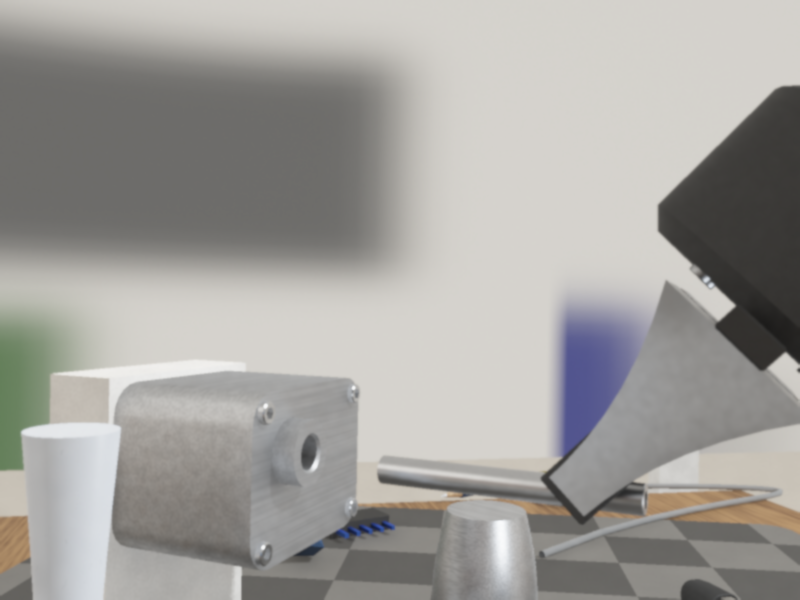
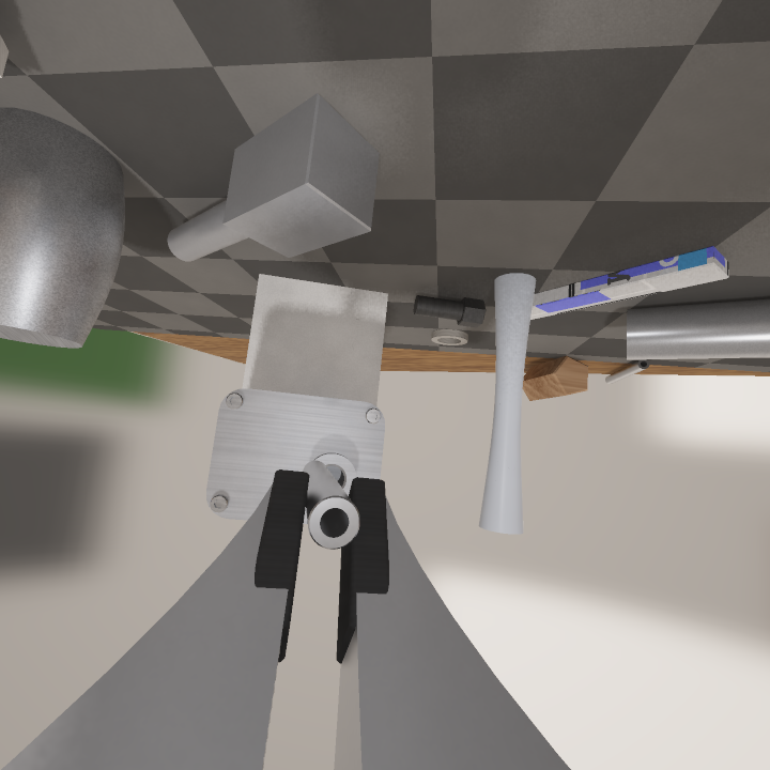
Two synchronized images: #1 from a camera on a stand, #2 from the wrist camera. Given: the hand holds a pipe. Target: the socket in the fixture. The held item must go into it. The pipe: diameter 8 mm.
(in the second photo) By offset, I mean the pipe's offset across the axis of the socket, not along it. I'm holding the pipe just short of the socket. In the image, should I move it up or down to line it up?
down
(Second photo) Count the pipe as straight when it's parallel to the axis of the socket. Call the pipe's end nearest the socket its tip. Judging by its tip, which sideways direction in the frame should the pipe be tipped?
Right
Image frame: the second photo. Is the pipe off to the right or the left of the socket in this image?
The left
